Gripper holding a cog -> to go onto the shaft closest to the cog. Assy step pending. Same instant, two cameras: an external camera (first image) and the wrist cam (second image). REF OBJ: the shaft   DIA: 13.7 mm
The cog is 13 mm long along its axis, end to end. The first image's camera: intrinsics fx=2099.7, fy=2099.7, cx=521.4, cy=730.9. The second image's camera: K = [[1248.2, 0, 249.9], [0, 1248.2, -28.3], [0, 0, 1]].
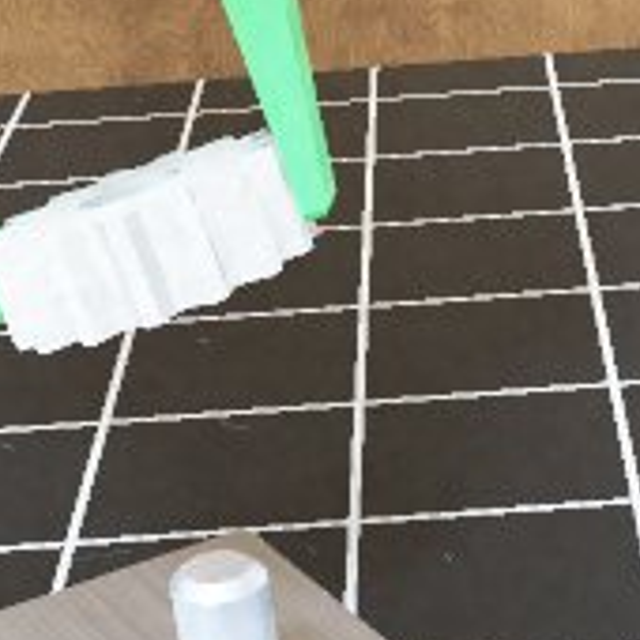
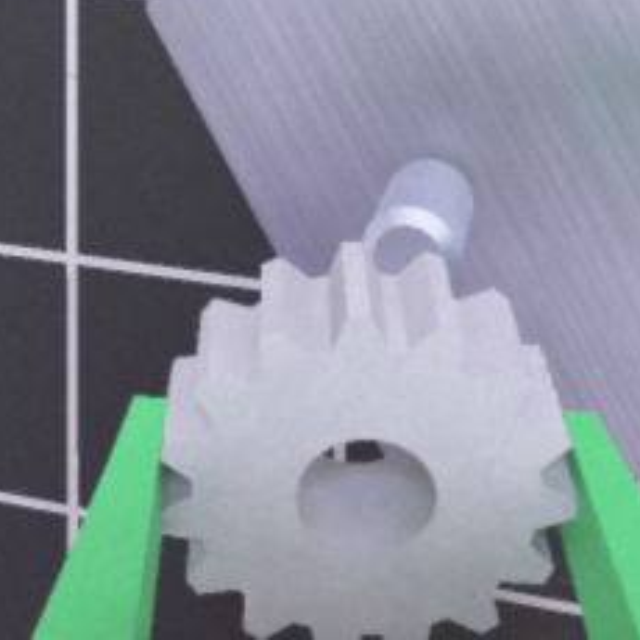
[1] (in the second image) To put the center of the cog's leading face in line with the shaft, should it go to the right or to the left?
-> Left

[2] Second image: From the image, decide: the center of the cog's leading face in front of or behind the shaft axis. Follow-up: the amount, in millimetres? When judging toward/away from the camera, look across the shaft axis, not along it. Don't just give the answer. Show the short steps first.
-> The second image: leading end at (358, 410), shaft at (407, 258)
The first image: leading end at (168, 288), shaft at (216, 566)
Let g be the gap along the axis, d the offset away from the second image's camera, and s the offset to the right in the second image
s ≈ 0.9 mm
In the second image it looks 17.2 mm out along the axis: 0.41 g + 0.91 d - 0.01 s = 17.2
In the first image it looks 36.4 mm out along the axis: 0.88 g + 0.43 d + 0.2 s = 36.4
Solving: g = 40.9 mm, d = 0.5 mm
Answer: Behind, 0.5 mm

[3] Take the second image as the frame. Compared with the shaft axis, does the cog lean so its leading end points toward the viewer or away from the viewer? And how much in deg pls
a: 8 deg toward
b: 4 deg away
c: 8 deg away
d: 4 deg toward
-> d
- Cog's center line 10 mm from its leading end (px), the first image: (138, 214)
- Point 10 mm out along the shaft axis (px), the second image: (396, 287)
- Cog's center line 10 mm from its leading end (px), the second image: (364, 474)
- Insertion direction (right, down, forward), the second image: [0.27, -0.17, 0.95]
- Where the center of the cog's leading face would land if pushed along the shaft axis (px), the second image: (411, 265)
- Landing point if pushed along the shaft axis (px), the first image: (212, 563)

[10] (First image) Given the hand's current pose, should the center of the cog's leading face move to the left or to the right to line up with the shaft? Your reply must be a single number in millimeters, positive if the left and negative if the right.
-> -0.5

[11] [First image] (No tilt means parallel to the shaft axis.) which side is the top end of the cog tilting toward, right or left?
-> left

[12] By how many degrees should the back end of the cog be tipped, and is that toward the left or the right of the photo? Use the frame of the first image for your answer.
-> 13°, toward the right.

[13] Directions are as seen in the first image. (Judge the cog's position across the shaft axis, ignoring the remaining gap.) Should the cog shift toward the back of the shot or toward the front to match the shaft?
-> Toward the front

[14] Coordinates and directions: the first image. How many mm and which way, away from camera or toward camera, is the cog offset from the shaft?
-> 1.0 mm away from the camera.
